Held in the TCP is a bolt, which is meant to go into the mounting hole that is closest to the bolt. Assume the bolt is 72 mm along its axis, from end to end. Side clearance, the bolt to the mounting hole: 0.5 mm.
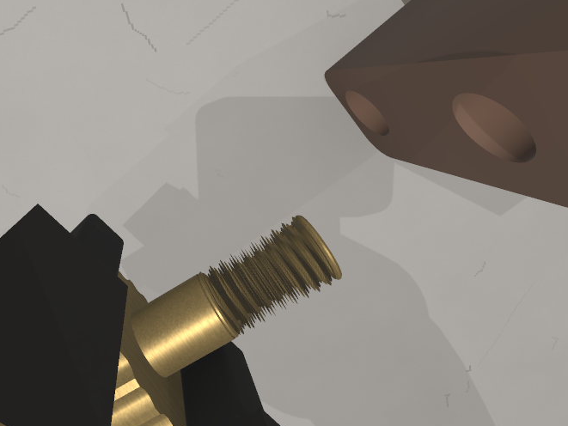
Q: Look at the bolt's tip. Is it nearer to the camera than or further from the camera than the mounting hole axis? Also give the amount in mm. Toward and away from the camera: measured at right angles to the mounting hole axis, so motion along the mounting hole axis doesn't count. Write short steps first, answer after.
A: Tip at (320, 245), mounting hole at (491, 128)
Gap along the axis ≈ 46.2 mm
Pushed straight in, it lands at (475, 126)
Its miss has a component of 9.5 px further from the camera
Scale that way ≈ 2.12 px/mm
Offset = 9.5 / 2.12 = 4.5 mm
So: 4.5 mm further

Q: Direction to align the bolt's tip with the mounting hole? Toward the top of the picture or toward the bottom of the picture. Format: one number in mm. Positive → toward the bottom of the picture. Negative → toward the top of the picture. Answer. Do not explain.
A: 2.4

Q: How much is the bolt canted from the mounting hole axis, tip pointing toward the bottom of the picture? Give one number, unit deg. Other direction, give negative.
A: 7

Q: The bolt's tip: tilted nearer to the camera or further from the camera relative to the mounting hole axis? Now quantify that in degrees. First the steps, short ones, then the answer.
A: If it were straight, the bolt would be seen about 86° from end-on
It's seen about 82° from end-on
Its tail end leans 86 - 82 = 4° nearer to the camera, so its tip points further from the camera
So: 4 deg further
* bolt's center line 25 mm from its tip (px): (236, 293)
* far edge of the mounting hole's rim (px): (473, 140)
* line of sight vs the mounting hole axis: 65 deg
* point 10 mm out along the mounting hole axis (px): (453, 156)
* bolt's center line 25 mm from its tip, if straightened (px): (244, 303)
